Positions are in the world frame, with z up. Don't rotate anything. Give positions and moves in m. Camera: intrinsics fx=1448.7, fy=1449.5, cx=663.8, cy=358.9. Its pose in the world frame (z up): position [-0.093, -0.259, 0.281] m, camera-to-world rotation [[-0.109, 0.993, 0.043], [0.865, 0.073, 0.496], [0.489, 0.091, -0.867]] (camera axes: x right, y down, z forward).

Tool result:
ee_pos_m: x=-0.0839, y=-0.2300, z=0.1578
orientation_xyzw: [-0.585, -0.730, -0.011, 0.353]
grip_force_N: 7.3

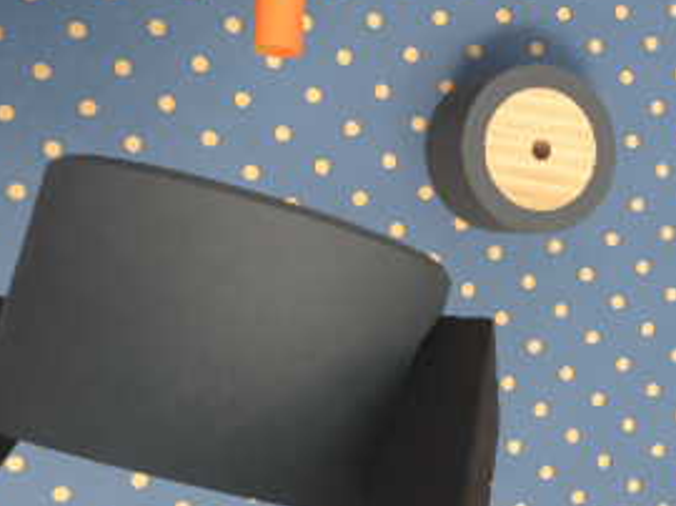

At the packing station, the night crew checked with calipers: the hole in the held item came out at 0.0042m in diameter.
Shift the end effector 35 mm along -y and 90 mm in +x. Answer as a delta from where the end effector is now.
x=0.0900, y=-0.0350, z=0.0000
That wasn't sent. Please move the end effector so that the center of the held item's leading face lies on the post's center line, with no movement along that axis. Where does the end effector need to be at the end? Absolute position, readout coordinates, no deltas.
x=-0.0837, y=-0.2292, z=0.1565
